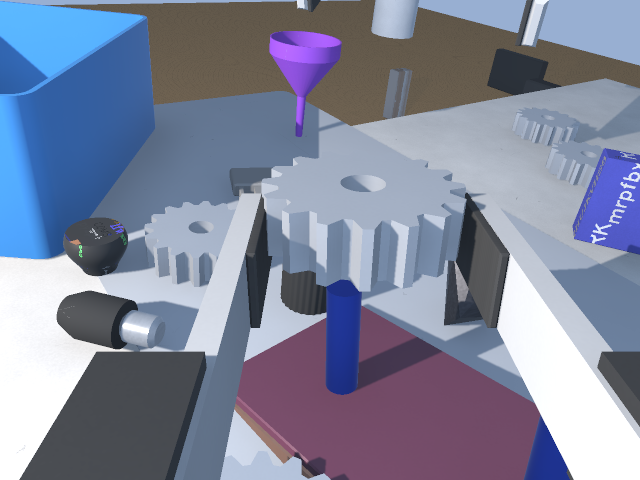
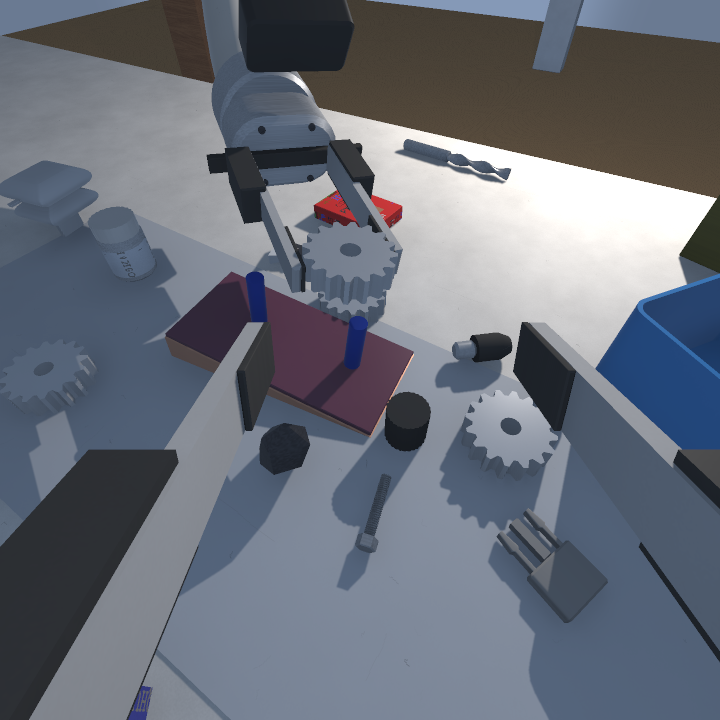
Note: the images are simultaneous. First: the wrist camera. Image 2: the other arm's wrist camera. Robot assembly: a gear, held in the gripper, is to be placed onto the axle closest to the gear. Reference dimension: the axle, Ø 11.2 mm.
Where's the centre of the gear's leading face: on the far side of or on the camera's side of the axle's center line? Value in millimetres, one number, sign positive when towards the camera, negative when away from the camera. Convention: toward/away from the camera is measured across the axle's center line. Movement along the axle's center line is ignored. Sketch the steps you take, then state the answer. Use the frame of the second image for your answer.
The second image: leading end at (348, 272), axle at (358, 322)
The first image: leading end at (360, 237), axle at (344, 287)
Let g be the gap along the axis, d the offset away from the second image's camera, and s the offset to the right in the second image
s ≈ -9.8 mm
In the second image it looks 26.6 mm out along the axis: 0.68 g + 0.74 d + 0.02 s = 26.6
In the first image it looks 13.2 mm out along the axis: 0.85 g - 0.48 d + 0.21 s = 13.2
Solving: g = 25.3 mm, d = 13.0 mm
Answer: -13.0
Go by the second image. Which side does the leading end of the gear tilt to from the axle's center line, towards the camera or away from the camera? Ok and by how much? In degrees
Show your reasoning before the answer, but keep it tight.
If it were straight, the gear would be seen about 49° from end-on
It's seen about 50° from end-on
Its rear end leans 50 - 49 = 1° away from the camera, so its leading end points towards the camera
Answer: 1° towards
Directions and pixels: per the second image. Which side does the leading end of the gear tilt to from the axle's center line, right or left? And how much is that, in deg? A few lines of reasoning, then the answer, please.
Leading end at (348, 272)
10 mm back along its center line: (349, 258)
If it were straight, that would be at (350, 258)
The difference has a component of 0.4 px left
At about 1.86 px/mm, that's 0.4 / 1.86 = 0.2 mm
Its rear end leans asin(0.2 / 10) = 1° that way, so its leading end points right
Answer: 1° right
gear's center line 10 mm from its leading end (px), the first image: (362, 203)
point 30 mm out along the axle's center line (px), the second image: (364, 285)
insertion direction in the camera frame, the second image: [-0.11, 0.60, 0.79]
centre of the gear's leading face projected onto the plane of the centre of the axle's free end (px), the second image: (344, 304)
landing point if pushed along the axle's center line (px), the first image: (356, 317)
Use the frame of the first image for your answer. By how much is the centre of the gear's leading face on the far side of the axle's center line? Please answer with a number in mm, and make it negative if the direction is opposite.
-15.9
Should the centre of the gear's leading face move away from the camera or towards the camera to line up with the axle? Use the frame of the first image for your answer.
away
